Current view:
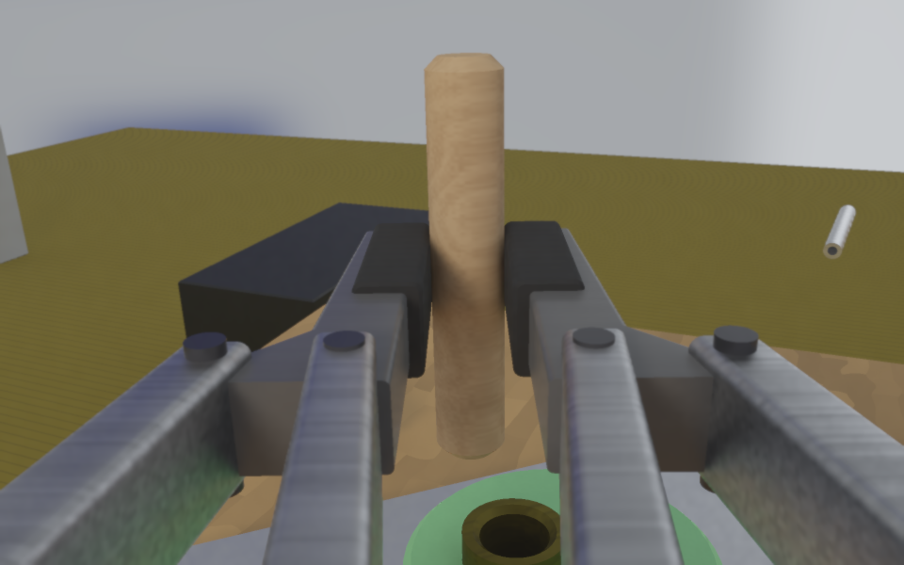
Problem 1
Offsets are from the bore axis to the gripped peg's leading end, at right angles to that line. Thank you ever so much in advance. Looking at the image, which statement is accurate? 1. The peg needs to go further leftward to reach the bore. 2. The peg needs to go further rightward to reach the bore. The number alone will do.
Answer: 2

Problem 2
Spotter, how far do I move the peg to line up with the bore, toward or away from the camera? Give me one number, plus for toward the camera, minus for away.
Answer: +2.7 mm

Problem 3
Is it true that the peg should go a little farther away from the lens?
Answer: No
